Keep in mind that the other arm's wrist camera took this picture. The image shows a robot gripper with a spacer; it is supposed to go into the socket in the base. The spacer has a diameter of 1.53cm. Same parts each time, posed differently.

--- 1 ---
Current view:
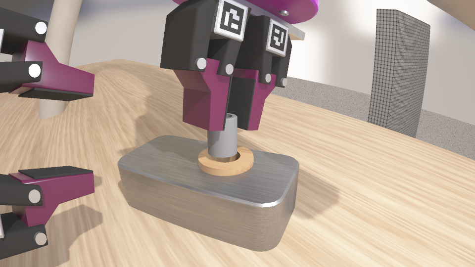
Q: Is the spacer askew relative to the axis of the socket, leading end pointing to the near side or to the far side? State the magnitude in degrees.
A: 5° to the near side
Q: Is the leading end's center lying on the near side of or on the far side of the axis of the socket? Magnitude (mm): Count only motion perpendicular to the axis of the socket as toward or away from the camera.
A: 0.8 mm to the near side
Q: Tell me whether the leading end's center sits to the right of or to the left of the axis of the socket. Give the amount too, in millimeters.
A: 1.6 mm left
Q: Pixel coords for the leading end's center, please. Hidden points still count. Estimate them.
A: (222,152)

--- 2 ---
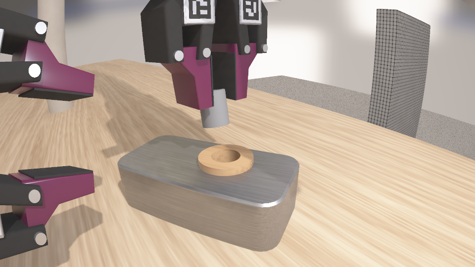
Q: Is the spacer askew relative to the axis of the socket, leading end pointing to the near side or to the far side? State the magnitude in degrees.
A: 10° to the near side
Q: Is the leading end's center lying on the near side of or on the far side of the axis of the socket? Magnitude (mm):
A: 13.5 mm to the far side
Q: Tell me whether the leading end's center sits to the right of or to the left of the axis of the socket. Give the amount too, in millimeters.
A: 4.4 mm left
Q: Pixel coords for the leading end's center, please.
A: (216,125)

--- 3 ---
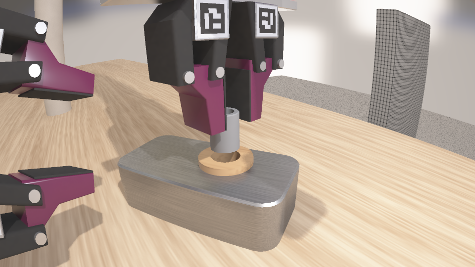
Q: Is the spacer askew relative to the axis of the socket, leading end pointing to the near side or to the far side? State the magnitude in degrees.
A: 0°
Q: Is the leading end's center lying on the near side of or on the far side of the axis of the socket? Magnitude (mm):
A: 0.1 mm to the far side
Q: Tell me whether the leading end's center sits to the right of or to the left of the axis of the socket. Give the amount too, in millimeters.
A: 0.1 mm left
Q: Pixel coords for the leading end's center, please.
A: (225,146)

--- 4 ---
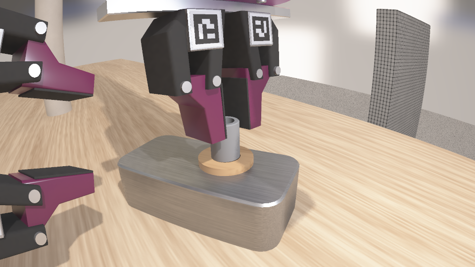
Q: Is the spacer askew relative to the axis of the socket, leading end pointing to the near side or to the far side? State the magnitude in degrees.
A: 0°
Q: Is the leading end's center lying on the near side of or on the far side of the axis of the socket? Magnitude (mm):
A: 0.0 mm
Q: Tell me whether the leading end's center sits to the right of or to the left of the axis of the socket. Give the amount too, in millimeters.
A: 0.0 mm
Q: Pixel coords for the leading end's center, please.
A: (225,155)

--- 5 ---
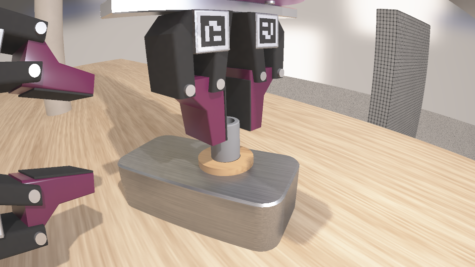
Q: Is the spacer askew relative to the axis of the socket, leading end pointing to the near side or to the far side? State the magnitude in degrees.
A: 0°
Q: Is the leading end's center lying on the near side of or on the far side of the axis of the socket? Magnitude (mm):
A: 0.0 mm
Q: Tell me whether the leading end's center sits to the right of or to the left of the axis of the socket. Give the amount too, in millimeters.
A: 0.0 mm
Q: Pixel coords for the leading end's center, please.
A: (225,155)

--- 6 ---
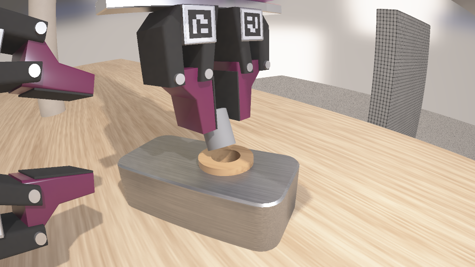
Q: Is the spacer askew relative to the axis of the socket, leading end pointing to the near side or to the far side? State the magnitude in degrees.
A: 22° to the near side
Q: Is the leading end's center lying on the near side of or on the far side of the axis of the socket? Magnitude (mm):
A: 1.4 mm to the far side
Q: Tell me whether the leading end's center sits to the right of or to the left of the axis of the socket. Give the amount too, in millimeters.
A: 1.8 mm left
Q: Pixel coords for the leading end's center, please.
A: (221,146)

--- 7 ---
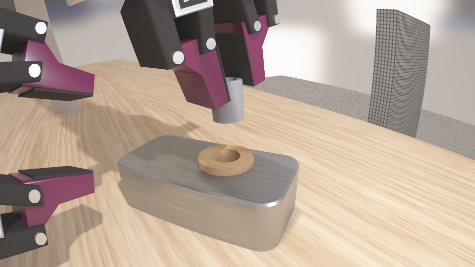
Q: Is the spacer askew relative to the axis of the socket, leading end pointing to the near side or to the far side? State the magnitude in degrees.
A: 1° to the near side
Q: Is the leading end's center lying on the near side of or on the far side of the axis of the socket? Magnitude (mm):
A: 2.5 mm to the near side
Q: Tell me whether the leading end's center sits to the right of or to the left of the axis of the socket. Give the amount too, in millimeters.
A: 2.1 mm right
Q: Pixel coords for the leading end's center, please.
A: (228,118)

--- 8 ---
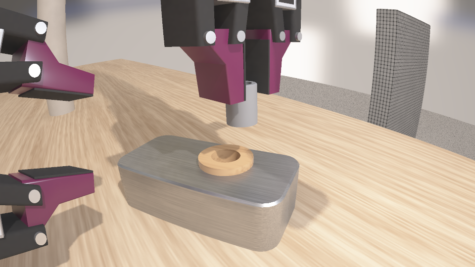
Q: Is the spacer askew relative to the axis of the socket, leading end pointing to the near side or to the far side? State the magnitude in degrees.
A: 1° to the near side
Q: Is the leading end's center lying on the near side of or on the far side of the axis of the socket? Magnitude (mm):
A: 3.0 mm to the near side
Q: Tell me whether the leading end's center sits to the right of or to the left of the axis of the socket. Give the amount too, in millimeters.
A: 8.8 mm right
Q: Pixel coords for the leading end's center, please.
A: (242,122)
